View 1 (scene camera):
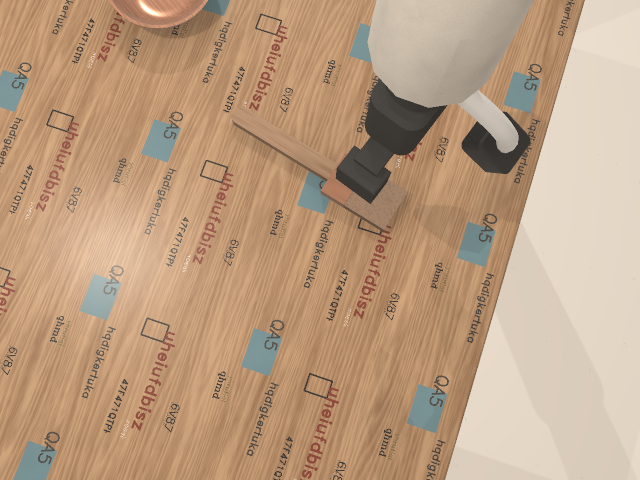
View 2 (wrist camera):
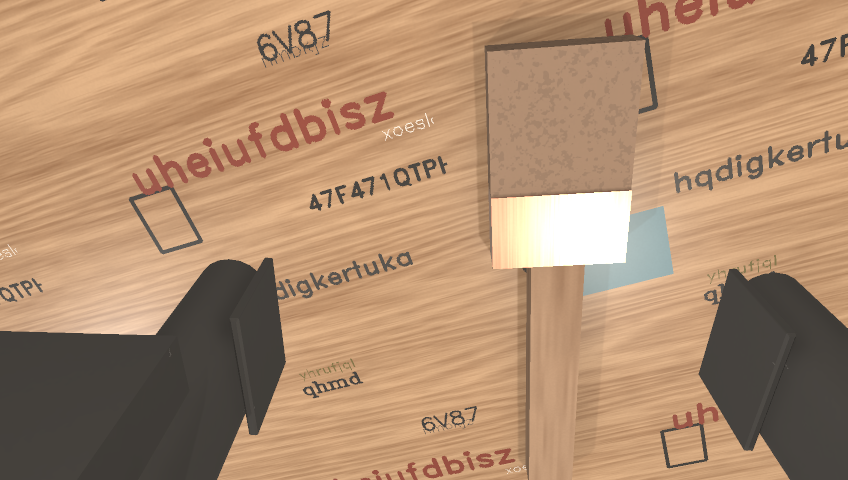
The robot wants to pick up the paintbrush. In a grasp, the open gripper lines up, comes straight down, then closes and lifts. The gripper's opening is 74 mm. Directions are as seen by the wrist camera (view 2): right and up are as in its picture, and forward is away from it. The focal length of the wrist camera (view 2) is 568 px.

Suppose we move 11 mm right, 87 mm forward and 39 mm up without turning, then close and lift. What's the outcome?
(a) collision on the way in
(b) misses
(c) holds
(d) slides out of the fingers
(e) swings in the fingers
a
